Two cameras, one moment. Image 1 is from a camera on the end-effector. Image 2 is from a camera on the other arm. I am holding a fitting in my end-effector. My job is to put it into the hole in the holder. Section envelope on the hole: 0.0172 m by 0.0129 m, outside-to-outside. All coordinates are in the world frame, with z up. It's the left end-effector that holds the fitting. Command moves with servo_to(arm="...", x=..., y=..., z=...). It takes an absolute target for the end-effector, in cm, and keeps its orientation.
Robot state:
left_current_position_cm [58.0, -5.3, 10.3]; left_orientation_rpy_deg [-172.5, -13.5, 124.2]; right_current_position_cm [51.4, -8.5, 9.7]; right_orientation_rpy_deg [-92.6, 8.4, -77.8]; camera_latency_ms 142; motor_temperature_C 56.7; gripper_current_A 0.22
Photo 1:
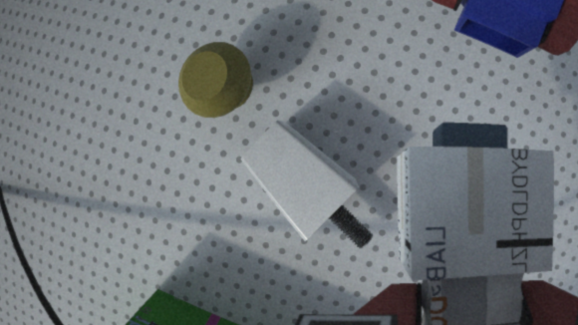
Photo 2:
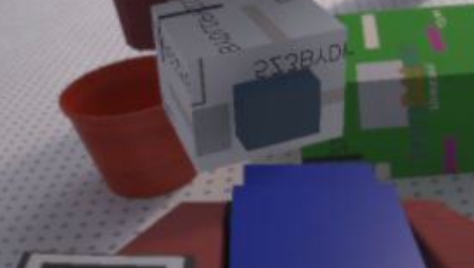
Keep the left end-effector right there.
servo_to(arm="left", x=58.0, y=-5.3, z=10.3)
